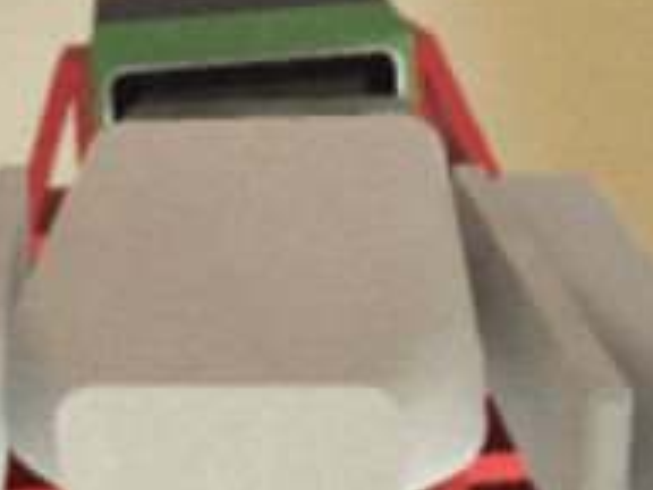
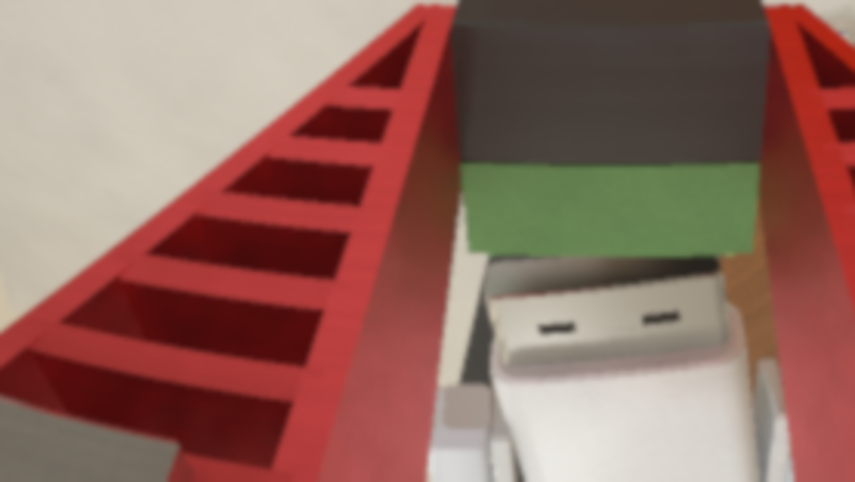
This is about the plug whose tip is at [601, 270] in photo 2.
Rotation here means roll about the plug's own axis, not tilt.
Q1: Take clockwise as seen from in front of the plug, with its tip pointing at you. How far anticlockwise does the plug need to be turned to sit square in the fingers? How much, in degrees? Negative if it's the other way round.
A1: 4
